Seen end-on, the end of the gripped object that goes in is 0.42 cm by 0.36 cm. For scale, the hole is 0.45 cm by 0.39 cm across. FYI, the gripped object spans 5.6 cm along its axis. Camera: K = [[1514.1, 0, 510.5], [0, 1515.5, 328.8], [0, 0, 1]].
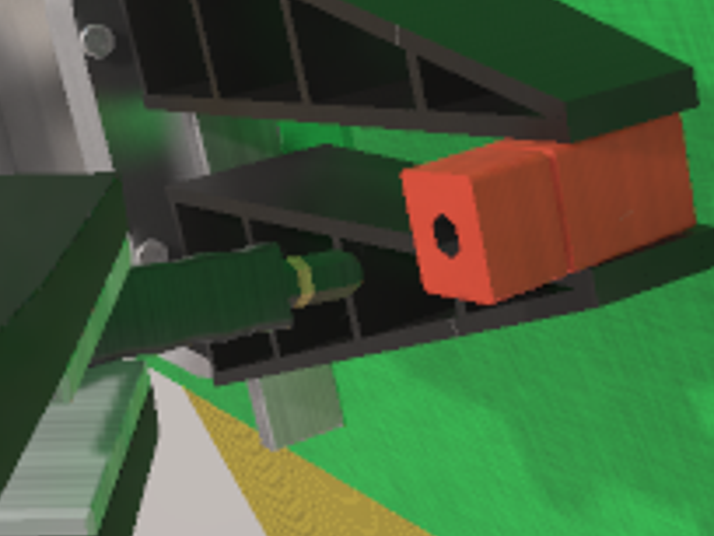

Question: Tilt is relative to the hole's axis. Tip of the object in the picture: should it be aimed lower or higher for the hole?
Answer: higher
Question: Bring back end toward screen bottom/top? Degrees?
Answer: Toward screen bottom, 8°
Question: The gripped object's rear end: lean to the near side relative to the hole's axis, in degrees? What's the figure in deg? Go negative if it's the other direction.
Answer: -1
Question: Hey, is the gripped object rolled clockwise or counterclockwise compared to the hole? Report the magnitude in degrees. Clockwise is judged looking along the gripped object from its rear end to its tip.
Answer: Can't tell exactly from this view: probably between 3° clockwise and 31° counterclockwise. A closer look or another angle would help.
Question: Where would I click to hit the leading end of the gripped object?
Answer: [354, 271]
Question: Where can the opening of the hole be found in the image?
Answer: [446, 236]
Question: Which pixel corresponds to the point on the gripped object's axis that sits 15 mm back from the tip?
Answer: [191, 301]
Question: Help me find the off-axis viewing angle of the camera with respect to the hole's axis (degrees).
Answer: 58
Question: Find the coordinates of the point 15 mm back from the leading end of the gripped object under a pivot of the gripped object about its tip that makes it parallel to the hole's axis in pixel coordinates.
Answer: [199, 325]
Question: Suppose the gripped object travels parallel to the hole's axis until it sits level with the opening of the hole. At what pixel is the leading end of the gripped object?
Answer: [457, 235]
